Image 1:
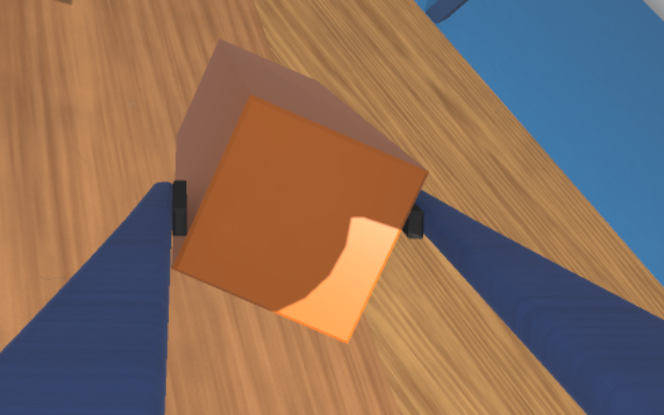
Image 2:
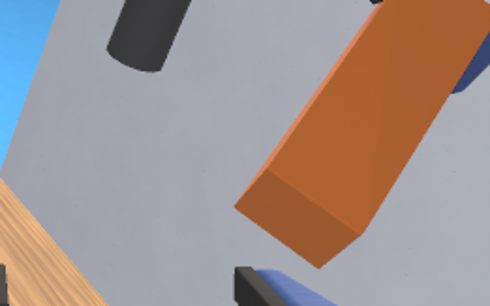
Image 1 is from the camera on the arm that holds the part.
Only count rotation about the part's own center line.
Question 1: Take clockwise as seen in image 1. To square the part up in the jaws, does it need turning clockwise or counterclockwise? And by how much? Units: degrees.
Counterclockwise, 23°
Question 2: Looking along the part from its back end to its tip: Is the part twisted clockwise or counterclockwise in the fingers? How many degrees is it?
Clockwise, 23°
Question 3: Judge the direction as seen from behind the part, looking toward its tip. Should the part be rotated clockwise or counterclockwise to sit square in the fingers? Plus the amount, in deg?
Counterclockwise, 23°
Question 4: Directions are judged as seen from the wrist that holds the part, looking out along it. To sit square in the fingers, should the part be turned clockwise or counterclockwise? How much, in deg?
Counterclockwise, 23°
